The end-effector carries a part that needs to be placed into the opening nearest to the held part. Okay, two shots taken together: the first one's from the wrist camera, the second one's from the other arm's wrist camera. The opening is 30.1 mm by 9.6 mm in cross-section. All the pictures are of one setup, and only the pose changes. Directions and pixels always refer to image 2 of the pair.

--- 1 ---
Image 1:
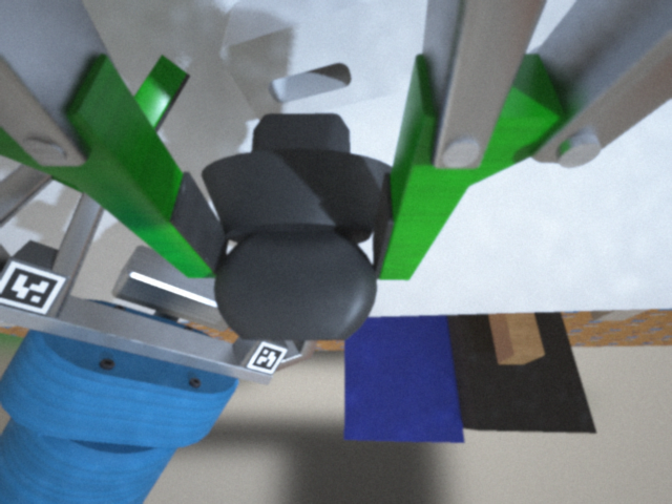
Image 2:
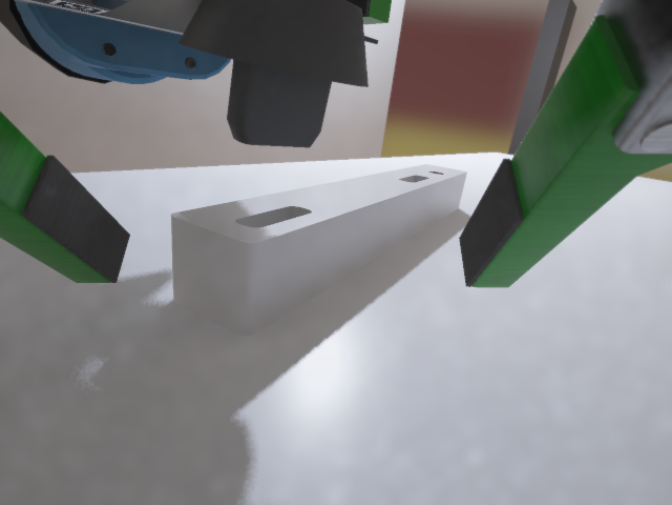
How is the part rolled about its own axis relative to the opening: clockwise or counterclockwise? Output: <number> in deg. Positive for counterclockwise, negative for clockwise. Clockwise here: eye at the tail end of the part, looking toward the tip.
-16

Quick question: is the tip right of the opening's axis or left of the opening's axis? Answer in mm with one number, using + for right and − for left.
-2

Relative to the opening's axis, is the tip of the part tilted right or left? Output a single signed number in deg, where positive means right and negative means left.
-6

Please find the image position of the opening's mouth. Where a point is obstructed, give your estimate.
(276, 215)

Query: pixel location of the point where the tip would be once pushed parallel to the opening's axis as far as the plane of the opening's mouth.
(269, 213)

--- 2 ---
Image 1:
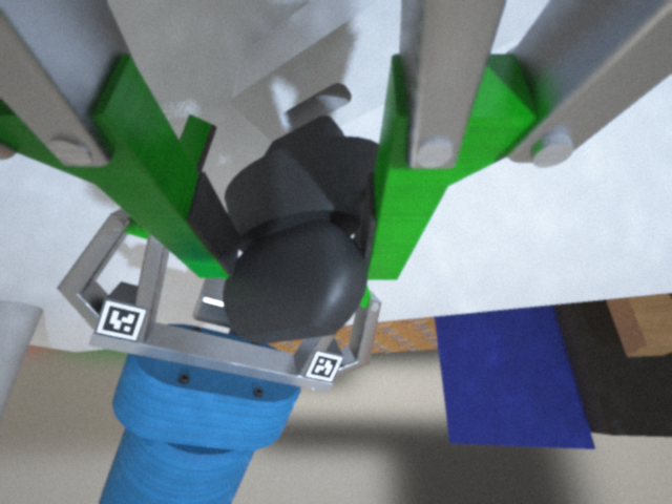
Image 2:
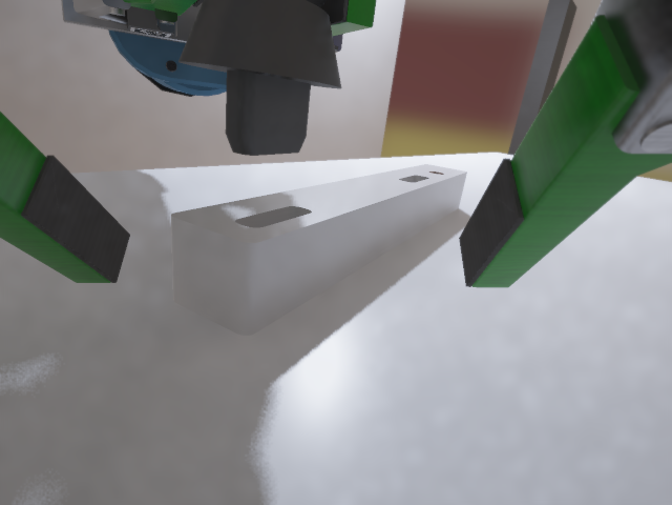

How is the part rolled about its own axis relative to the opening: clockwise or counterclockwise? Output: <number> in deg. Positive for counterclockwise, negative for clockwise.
0

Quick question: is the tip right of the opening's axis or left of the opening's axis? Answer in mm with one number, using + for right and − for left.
-4

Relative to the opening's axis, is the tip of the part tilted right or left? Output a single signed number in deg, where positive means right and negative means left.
0

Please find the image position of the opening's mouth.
(276, 215)

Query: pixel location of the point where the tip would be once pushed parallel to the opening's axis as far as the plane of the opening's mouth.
(264, 212)

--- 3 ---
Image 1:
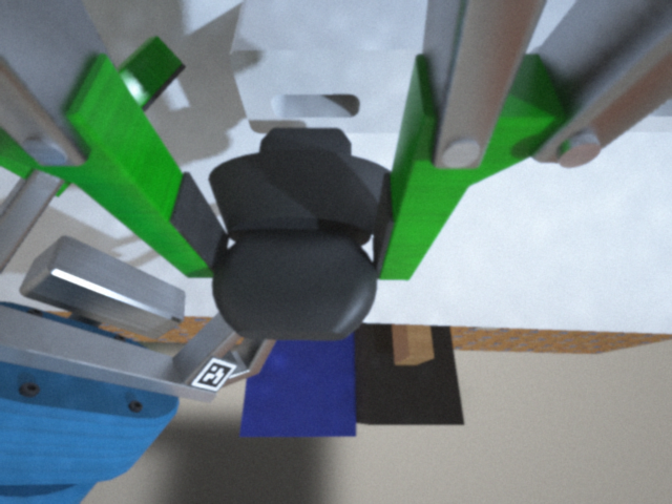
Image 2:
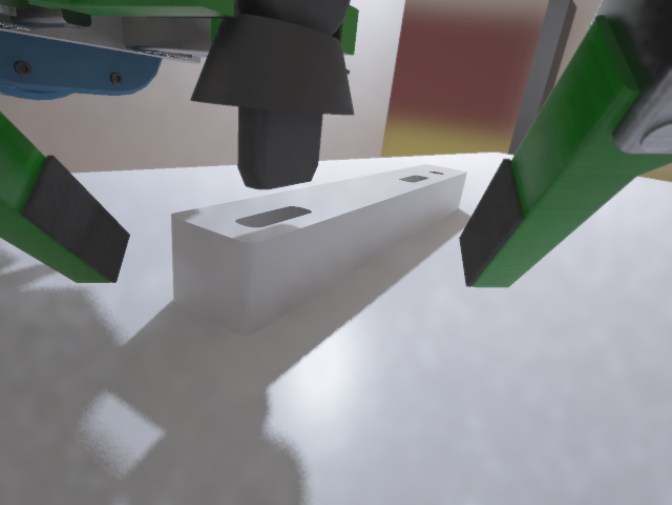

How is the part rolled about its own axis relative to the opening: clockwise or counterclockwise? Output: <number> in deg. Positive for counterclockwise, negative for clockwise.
0

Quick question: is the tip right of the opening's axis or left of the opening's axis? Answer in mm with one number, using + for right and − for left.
0

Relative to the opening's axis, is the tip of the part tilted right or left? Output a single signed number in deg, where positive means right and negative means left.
1

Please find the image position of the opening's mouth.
(276, 215)

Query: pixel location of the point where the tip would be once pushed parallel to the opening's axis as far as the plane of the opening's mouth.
(277, 219)
